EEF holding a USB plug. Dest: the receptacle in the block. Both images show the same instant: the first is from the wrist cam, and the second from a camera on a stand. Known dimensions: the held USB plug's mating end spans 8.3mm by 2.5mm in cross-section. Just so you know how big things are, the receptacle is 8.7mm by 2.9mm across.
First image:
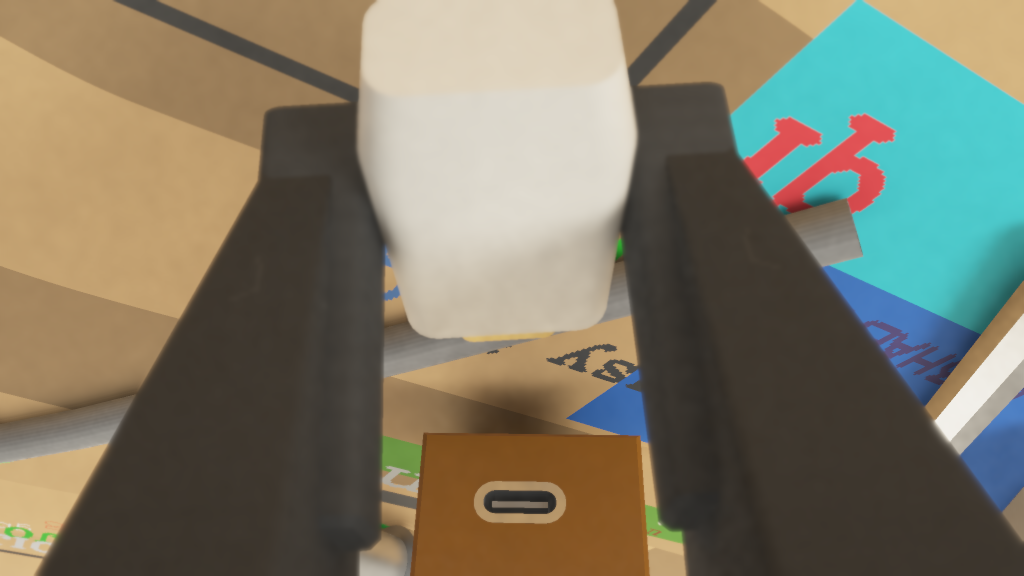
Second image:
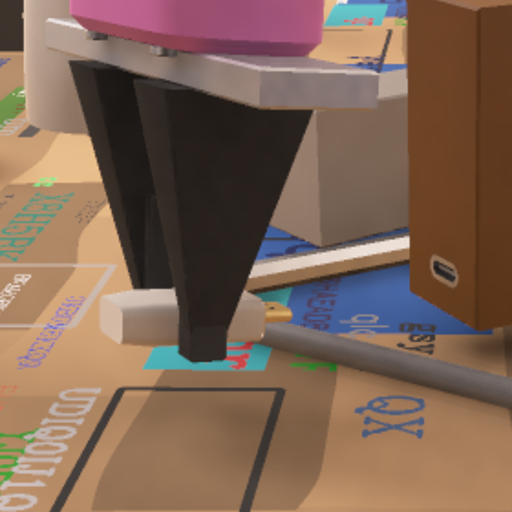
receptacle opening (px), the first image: (519, 502)
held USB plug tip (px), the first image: (508, 327)
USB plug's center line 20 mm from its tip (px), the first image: (500, 197)
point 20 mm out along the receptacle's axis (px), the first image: (516, 426)
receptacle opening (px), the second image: (444, 271)
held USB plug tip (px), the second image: (283, 311)
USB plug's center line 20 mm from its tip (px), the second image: (185, 316)
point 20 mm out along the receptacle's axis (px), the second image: (355, 288)
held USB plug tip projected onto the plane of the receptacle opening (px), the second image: (445, 278)
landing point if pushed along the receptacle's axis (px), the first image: (516, 490)

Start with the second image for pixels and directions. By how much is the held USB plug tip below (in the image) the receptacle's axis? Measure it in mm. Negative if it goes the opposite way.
2

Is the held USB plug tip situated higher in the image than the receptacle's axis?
no

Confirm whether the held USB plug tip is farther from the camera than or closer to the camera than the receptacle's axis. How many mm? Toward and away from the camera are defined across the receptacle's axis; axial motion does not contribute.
0 mm

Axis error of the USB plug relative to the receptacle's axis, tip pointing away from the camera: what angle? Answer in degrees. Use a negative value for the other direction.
3

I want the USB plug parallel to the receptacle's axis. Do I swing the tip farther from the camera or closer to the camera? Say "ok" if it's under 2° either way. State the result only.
closer

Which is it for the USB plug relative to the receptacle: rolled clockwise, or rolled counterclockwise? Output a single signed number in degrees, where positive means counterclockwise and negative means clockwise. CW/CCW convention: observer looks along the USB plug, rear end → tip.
4

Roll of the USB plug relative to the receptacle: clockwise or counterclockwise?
counterclockwise

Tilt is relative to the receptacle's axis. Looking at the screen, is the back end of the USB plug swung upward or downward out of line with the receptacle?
upward

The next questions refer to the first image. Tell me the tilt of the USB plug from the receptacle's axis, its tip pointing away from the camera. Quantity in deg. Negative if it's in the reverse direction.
8

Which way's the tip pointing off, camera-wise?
Away from the camera.
